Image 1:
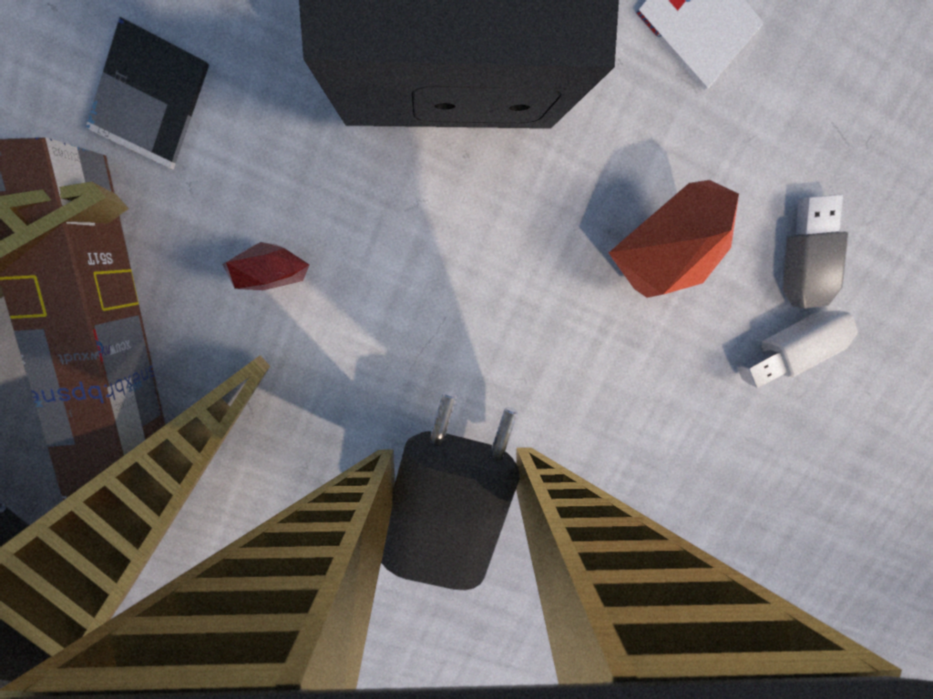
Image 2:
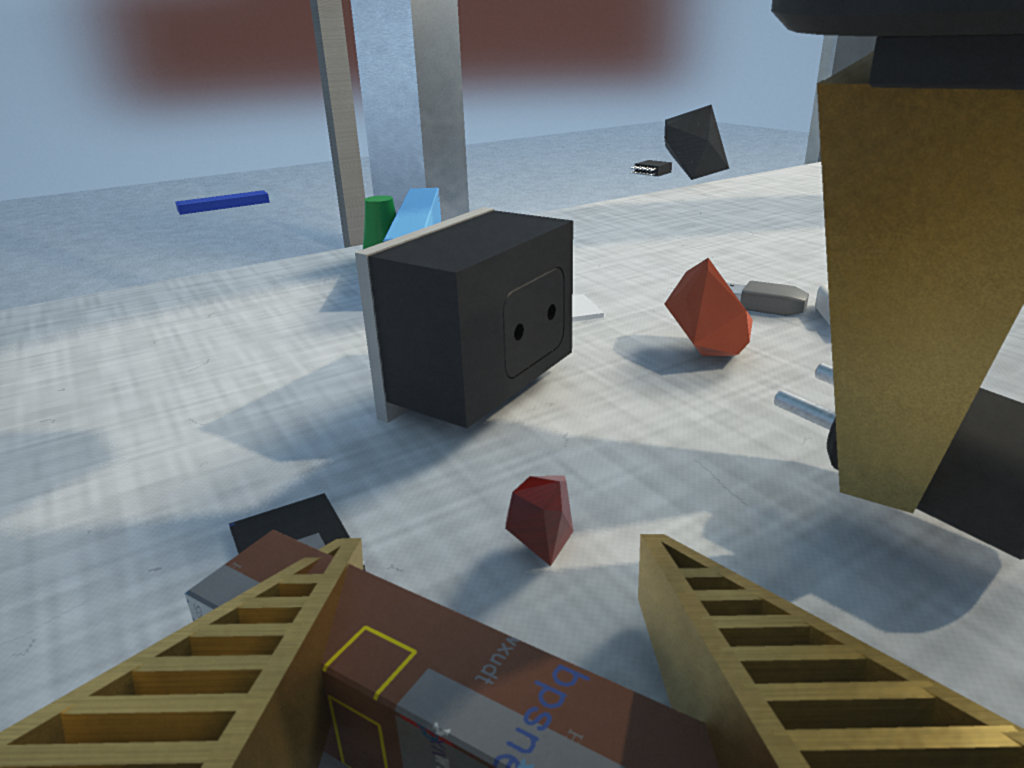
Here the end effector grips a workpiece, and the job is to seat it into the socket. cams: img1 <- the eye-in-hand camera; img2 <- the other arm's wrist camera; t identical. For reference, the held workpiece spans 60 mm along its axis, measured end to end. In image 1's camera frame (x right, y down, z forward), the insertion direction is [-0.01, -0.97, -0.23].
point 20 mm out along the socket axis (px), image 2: (592, 334)
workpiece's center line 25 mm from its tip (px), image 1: (458, 473)
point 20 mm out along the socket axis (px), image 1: (482, 190)
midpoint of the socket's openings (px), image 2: (535, 321)
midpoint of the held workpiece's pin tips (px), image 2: (798, 383)
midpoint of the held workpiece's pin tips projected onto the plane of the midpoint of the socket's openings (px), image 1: (481, 108)
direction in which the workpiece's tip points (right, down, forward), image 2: [-0.65, -0.39, 0.66]
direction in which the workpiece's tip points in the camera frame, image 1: [0.27, -0.93, -0.26]
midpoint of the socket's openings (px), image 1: (482, 107)

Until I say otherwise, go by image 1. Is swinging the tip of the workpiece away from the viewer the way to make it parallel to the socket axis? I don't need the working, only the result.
yes

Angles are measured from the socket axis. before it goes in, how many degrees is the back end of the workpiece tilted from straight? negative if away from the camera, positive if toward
-2°
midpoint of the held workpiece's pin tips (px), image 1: (481, 401)

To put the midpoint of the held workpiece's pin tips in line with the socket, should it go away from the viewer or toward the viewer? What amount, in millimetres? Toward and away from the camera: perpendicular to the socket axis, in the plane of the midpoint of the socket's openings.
1.0 mm toward
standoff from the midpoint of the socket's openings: 79.0 mm

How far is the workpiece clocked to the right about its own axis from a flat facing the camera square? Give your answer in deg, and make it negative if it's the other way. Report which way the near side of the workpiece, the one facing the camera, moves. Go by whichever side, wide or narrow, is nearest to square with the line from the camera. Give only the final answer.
+9
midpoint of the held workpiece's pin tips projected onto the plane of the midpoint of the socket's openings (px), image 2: (535, 324)

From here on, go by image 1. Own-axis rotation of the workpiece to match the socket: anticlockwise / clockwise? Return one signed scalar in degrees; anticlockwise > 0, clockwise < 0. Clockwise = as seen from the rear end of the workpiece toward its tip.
-4
